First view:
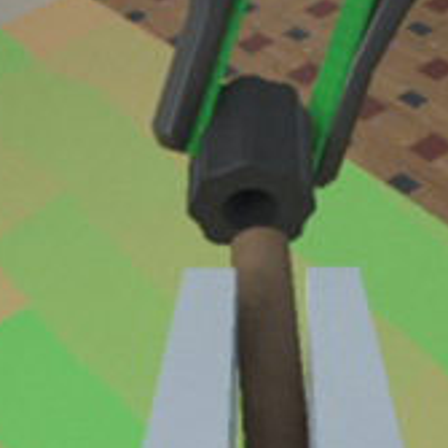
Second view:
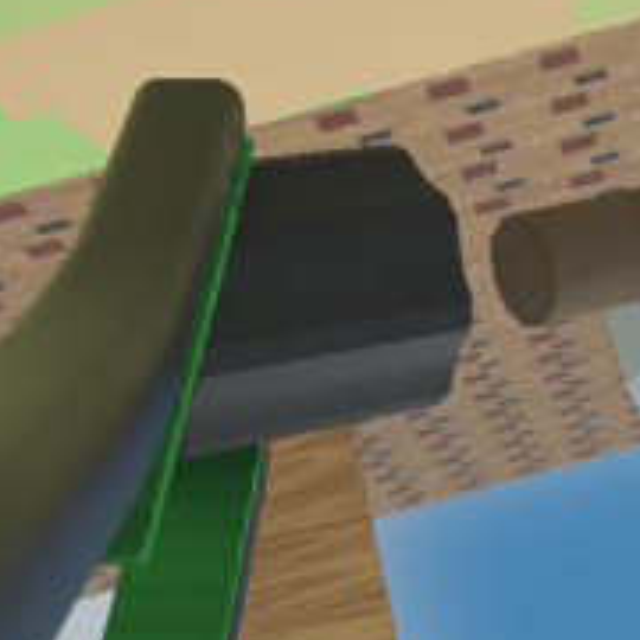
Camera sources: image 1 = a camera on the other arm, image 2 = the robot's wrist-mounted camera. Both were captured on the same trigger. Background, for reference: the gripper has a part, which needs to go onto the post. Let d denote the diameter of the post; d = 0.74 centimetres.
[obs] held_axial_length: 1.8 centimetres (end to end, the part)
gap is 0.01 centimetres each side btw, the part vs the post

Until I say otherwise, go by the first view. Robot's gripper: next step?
Swing the part's tail end 3.5° left, pivoting on its leading end. Move the part 1 mm right and 2 mm towards the camera. Then slide it straight on.
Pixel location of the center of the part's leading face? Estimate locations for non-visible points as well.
(251, 210)
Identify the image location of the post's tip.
(260, 248)
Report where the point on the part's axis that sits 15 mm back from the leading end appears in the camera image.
(251, 133)
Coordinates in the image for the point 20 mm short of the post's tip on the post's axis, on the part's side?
(250, 137)
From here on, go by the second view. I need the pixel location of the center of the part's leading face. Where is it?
(399, 277)
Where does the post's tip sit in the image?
(523, 270)
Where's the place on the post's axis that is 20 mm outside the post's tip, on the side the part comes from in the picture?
(239, 335)
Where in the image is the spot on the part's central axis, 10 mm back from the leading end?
(255, 300)
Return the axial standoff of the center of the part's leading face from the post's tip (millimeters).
8 mm
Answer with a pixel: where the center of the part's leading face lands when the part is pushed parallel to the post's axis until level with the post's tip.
(508, 253)
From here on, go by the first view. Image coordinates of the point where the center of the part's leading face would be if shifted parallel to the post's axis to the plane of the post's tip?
(255, 257)
